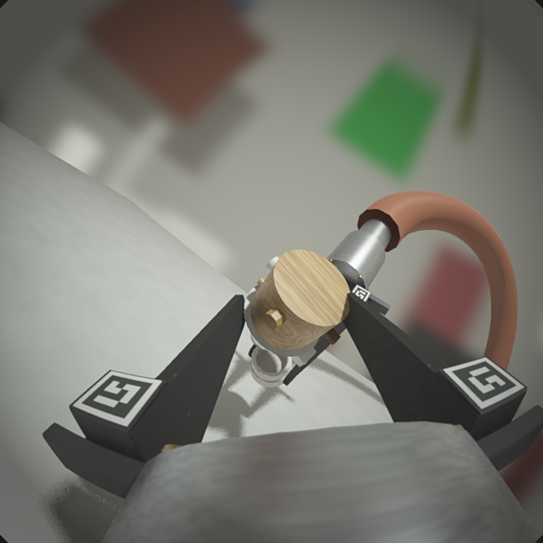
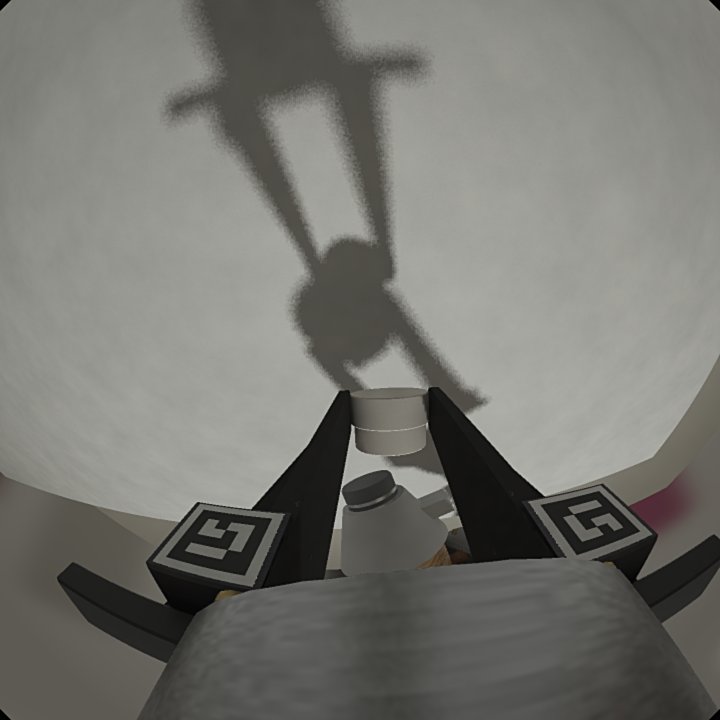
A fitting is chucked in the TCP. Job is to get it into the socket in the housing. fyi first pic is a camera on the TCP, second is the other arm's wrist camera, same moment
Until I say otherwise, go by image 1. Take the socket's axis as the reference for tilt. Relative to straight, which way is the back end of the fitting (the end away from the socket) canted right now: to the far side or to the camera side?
Camera side
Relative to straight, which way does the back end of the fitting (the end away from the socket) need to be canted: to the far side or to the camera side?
Far side
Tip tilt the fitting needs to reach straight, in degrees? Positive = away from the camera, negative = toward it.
-6°
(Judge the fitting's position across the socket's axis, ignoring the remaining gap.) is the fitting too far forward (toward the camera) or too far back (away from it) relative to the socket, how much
too far back, 10.6 mm
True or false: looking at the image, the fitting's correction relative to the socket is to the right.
True
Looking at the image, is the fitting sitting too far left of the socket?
Yes
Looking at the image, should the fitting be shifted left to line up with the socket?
No
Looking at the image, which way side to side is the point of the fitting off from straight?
Left
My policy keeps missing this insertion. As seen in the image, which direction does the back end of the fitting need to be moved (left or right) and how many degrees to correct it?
Left, 19 degrees
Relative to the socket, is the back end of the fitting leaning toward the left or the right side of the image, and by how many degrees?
Toward the right side, 19 degrees
